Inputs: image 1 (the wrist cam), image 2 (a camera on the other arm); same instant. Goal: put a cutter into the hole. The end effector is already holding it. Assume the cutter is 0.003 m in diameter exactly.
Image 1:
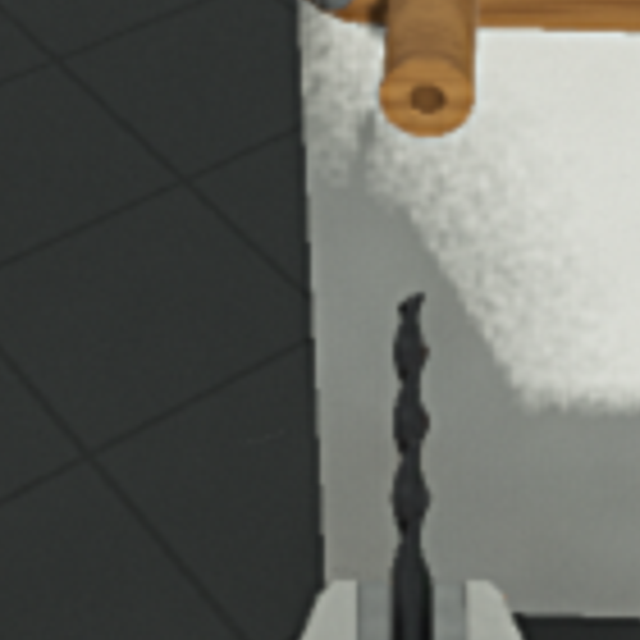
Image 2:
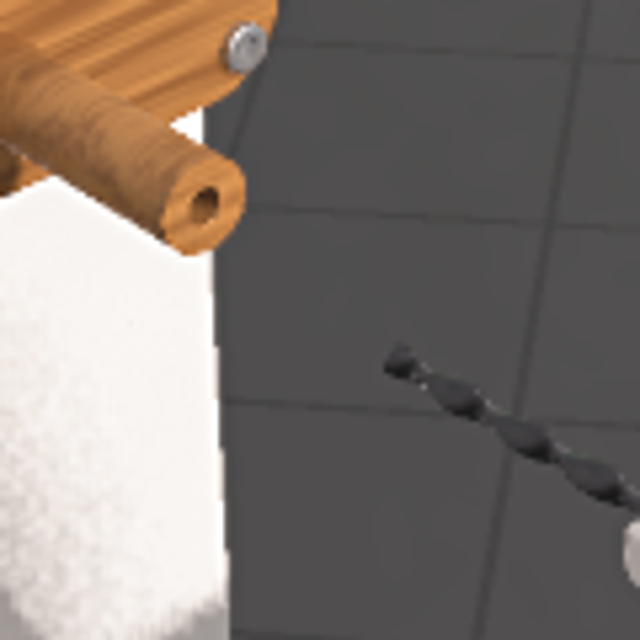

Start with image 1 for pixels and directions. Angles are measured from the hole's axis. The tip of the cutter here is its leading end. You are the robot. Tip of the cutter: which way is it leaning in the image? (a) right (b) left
b
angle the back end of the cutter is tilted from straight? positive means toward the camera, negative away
-2°
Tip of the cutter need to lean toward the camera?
No
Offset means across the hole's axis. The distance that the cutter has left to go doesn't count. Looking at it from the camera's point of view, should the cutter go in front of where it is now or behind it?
front
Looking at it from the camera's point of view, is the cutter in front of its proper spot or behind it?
behind
